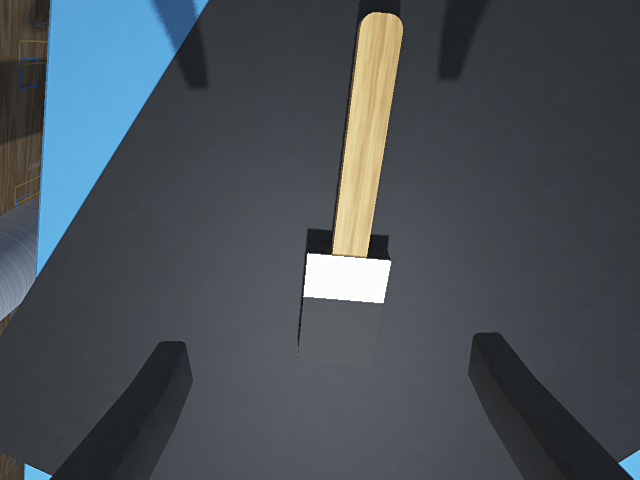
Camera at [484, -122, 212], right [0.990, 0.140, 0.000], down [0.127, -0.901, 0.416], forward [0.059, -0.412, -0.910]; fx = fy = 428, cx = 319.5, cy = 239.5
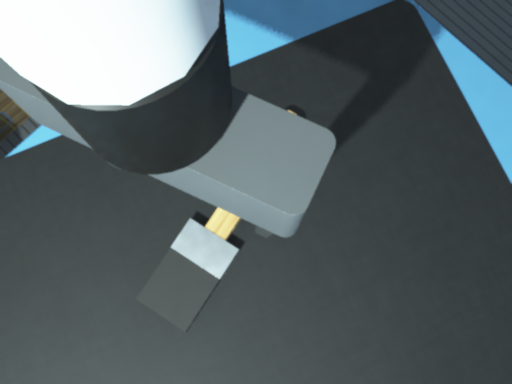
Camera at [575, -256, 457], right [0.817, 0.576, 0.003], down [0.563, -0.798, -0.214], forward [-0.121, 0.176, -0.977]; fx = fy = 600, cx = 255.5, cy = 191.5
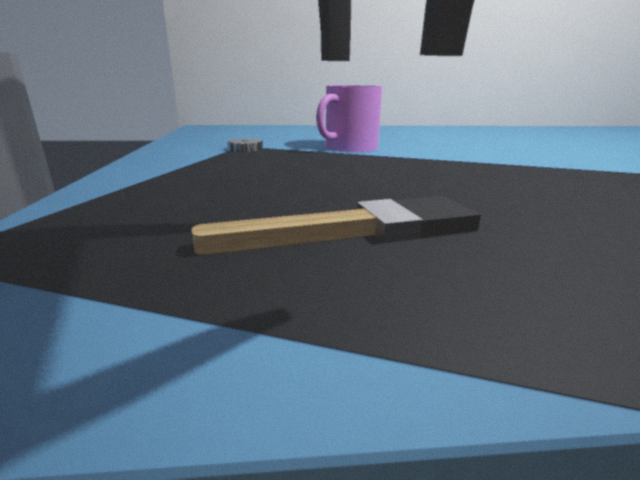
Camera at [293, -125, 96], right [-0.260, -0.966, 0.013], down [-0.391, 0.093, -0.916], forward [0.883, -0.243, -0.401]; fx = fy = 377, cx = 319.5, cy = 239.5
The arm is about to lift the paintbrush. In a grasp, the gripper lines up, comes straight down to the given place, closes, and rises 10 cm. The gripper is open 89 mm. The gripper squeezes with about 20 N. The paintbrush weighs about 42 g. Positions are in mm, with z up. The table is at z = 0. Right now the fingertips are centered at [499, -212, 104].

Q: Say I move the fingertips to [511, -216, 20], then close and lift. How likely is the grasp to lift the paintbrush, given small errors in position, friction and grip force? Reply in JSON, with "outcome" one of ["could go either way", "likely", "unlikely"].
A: {"outcome": "unlikely"}
